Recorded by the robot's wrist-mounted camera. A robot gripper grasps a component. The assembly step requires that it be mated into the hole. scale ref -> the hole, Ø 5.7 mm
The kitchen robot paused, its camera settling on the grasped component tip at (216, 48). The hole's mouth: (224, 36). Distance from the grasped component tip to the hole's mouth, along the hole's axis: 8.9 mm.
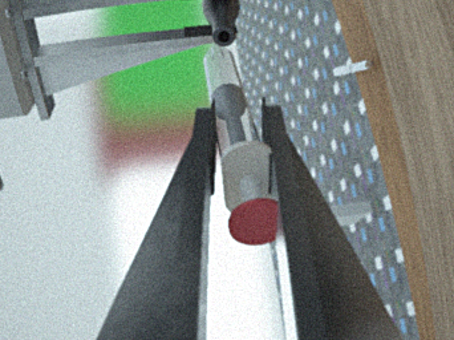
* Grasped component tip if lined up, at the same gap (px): (224, 44)

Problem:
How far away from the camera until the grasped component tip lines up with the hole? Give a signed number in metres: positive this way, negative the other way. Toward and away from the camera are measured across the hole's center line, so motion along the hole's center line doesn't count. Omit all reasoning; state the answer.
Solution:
-0.0013

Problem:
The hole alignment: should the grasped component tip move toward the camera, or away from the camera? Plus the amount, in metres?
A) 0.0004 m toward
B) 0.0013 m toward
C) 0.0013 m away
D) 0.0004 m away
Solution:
B
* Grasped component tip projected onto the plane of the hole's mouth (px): (215, 40)
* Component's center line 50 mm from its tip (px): (230, 109)

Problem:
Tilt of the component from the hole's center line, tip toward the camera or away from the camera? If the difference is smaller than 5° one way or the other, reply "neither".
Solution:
neither

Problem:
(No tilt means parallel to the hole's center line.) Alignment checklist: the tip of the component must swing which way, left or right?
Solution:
right
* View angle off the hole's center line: 22°
